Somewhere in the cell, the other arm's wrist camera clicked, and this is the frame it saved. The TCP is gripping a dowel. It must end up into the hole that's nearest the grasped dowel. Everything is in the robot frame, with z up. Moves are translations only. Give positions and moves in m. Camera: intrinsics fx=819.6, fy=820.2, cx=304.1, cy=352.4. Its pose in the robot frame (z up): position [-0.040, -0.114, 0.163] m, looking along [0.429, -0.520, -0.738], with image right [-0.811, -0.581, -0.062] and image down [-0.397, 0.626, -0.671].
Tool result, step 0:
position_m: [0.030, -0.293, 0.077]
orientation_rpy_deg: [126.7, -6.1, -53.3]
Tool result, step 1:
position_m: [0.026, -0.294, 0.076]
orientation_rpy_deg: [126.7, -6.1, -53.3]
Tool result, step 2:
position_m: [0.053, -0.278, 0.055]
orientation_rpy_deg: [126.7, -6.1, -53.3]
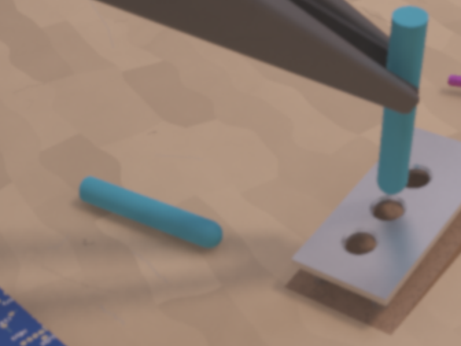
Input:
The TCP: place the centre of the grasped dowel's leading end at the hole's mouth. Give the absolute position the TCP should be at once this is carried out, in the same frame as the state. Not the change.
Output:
[0.053, -0.277, 0.050]
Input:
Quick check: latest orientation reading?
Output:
[126.7, -6.1, -53.3]
